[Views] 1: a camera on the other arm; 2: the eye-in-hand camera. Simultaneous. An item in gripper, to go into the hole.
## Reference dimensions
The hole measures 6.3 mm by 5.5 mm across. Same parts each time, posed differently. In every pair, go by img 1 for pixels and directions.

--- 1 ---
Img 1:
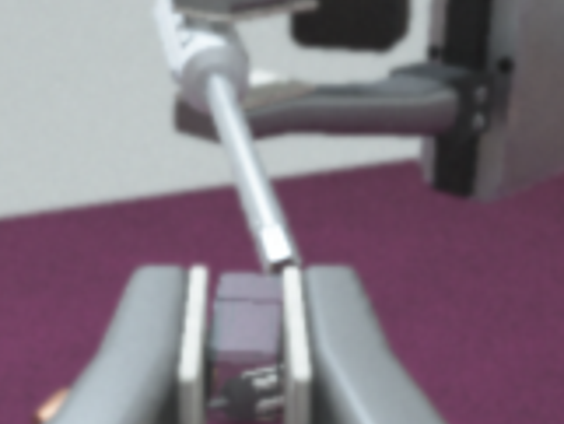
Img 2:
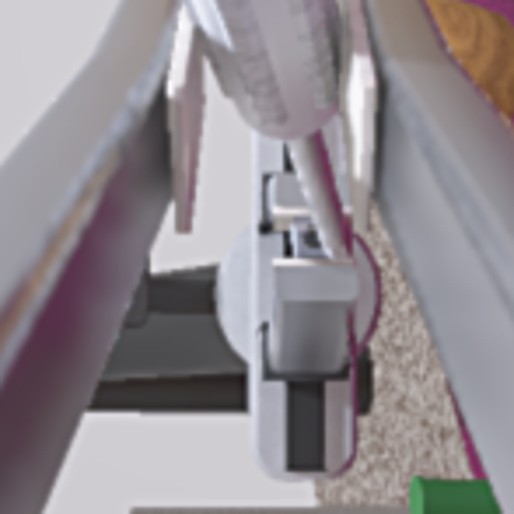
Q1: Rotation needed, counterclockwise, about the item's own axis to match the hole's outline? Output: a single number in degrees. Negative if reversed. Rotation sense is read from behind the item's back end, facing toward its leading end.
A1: -13.9
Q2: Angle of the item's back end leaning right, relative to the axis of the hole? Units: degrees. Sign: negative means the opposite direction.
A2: -14.5
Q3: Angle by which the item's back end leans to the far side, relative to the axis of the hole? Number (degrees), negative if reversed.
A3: -6.3
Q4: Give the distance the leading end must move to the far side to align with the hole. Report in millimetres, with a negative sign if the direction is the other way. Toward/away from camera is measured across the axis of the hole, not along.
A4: -3.2
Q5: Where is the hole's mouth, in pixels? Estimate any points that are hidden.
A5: (254, 306)
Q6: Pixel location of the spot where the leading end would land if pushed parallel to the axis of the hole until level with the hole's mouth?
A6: (277, 331)

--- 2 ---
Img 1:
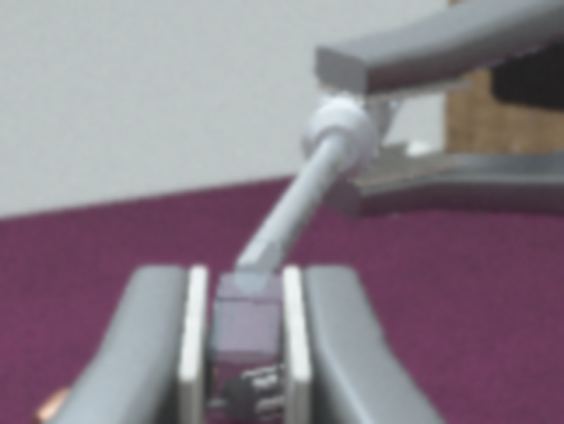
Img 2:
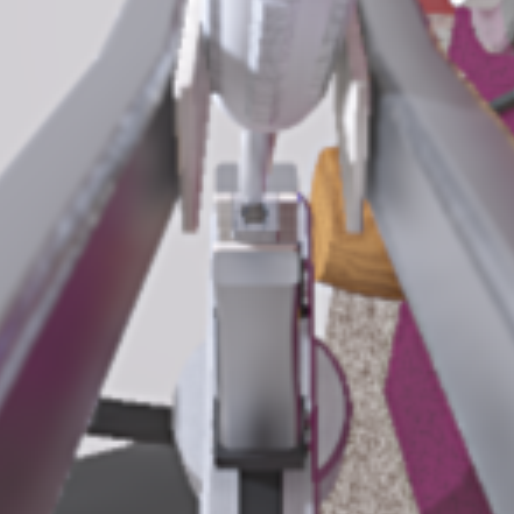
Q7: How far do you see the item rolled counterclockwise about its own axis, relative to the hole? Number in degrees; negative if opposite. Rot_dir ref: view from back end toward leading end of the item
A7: 14.9
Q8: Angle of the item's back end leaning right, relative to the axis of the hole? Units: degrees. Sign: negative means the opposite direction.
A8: 9.0
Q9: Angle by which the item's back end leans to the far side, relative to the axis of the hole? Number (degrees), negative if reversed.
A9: 1.0
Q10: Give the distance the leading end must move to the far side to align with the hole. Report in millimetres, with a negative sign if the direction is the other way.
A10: 0.3
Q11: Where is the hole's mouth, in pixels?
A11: (254, 306)
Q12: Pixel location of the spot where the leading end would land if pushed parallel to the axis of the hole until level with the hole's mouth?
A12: (245, 303)

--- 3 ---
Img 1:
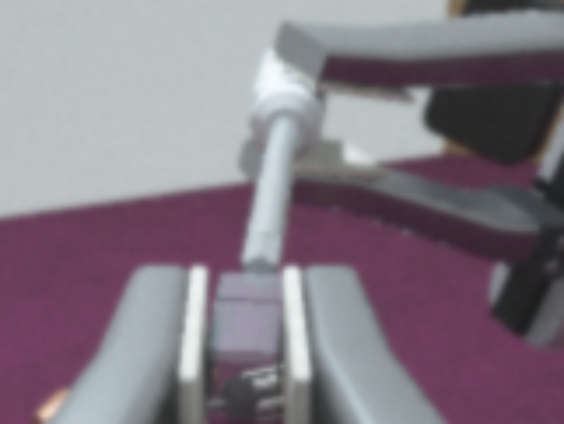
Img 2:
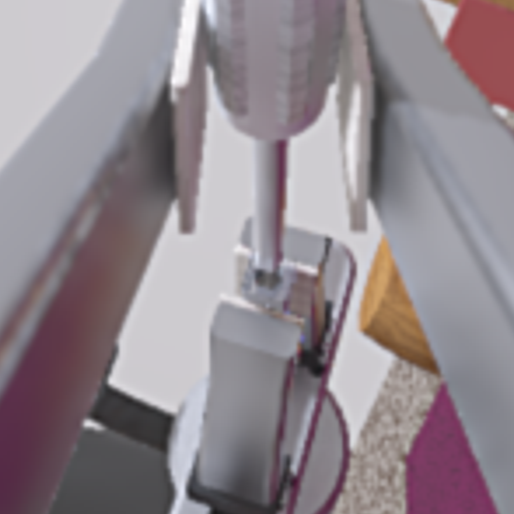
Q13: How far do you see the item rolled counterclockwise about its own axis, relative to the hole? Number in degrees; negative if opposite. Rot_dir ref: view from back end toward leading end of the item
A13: 0.0
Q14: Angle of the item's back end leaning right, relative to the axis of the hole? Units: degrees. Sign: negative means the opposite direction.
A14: 0.0
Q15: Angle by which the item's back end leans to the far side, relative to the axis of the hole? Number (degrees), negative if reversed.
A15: 0.5
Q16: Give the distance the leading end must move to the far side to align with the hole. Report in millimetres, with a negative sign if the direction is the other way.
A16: 0.0
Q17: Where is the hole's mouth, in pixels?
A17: (254, 306)
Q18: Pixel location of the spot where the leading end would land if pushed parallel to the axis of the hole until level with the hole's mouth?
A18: (253, 307)

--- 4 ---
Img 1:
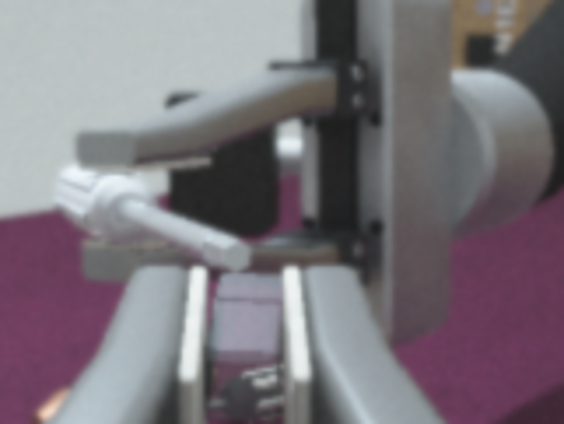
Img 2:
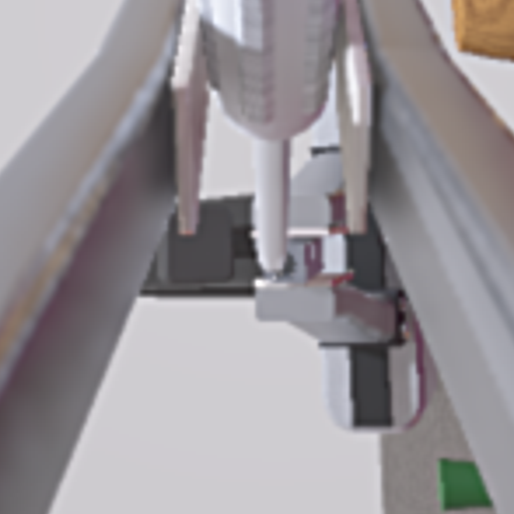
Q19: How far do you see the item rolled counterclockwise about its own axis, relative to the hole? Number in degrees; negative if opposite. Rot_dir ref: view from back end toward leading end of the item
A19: 7.6
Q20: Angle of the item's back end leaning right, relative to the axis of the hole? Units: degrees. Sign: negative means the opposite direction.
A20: -20.2
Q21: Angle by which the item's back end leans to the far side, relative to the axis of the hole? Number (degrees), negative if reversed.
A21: 18.9
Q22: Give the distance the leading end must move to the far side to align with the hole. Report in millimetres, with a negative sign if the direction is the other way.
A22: -5.2
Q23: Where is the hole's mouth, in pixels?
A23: (254, 306)
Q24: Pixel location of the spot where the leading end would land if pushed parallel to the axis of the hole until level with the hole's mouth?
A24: (218, 333)

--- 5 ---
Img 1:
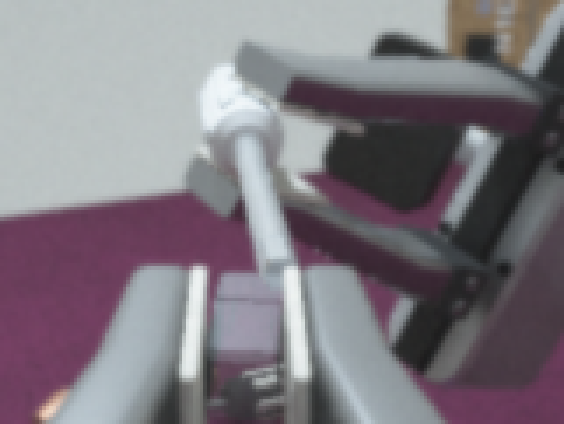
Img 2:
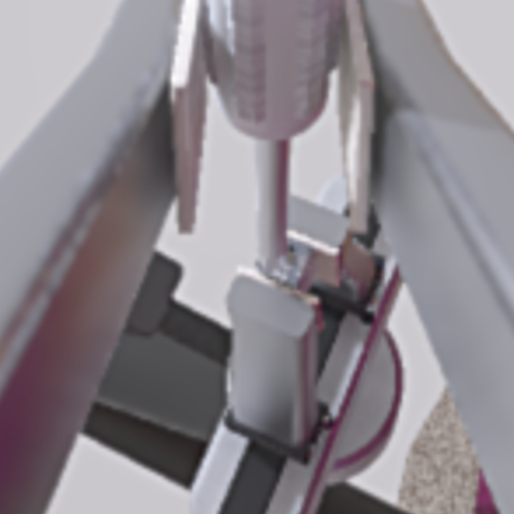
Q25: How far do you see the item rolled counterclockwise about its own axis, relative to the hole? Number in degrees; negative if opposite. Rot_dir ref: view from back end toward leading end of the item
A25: 23.8
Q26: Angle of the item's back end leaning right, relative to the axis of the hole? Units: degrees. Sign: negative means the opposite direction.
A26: -7.6
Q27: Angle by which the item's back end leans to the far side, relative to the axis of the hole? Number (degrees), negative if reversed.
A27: 4.0
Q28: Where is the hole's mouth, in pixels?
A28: (254, 306)
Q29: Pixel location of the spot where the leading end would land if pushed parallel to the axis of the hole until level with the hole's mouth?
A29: (275, 308)

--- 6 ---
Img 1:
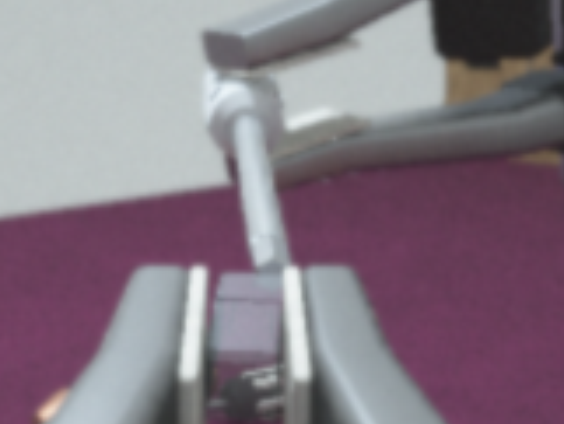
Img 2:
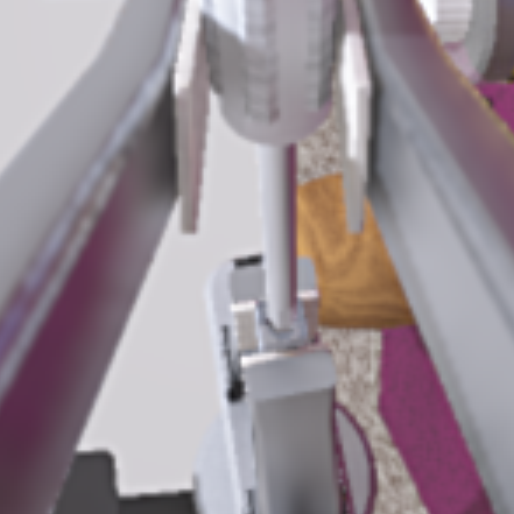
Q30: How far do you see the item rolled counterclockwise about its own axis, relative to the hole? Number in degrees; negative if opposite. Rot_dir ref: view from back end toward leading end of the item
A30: 1.0
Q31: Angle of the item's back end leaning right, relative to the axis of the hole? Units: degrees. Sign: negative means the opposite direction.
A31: -7.3
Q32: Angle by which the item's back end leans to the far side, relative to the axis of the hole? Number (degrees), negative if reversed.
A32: 1.2
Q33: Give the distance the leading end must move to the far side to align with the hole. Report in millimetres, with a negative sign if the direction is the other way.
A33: 0.4
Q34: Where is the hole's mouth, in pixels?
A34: (254, 306)
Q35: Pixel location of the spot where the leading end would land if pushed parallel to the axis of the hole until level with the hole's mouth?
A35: (268, 306)
